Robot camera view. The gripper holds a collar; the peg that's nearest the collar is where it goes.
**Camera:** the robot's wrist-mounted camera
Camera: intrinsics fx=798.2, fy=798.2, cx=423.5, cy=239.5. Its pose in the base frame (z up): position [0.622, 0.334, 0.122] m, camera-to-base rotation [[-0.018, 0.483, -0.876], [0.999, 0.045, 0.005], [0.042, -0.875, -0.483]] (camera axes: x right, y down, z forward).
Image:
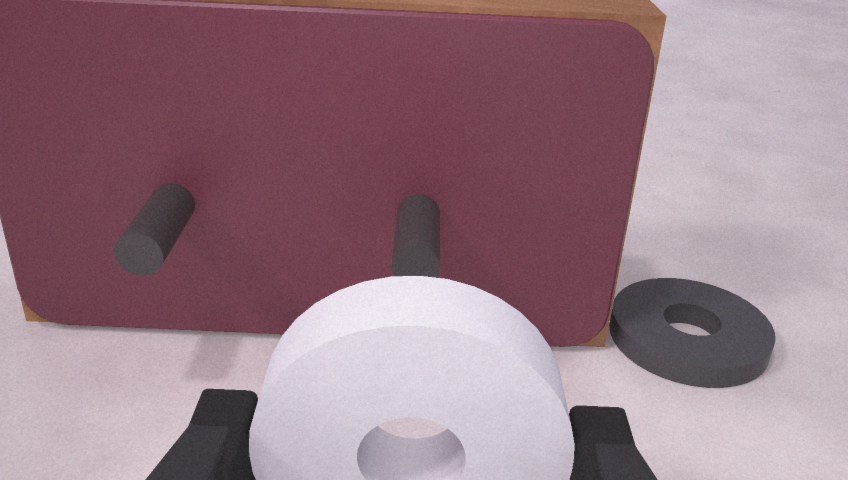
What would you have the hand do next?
It's lined up and straight, so push it straight on.
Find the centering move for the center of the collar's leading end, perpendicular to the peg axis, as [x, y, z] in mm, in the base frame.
[0.0, -0.8, 0.5]
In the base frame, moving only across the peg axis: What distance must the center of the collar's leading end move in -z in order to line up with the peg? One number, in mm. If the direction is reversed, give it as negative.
-0.5
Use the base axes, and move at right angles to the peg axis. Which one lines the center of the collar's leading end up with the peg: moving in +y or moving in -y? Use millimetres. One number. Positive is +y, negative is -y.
-0.8
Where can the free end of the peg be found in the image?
(415, 267)
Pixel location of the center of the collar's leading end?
(413, 401)
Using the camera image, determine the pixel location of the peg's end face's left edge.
(391, 266)
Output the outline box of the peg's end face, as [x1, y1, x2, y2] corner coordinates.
[391, 246, 440, 288]
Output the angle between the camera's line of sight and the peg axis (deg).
31
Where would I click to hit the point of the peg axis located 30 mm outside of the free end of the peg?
(411, 356)
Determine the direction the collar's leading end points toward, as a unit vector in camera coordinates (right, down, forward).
[0.02, -0.48, 0.88]
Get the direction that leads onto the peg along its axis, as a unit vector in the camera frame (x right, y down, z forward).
[0.02, -0.48, 0.88]
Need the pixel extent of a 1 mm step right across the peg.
4.9
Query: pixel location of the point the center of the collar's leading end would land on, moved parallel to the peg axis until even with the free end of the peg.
(419, 269)
